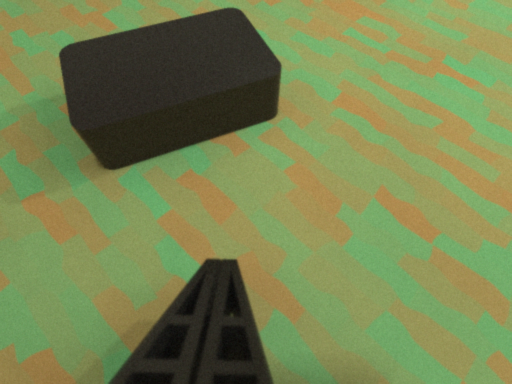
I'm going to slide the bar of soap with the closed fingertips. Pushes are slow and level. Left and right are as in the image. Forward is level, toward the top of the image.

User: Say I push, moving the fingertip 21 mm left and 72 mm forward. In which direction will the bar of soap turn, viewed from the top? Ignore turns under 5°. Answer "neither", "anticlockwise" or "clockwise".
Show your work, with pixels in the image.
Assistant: The push goes from (222, 278) to (182, 104).
In the image, it goes mostly up.
The center of mass is at (175, 83).
The push's line passes through the center of mass.
Pushing up, through the center of mass, slides it with almost no turn.
Answer: neither
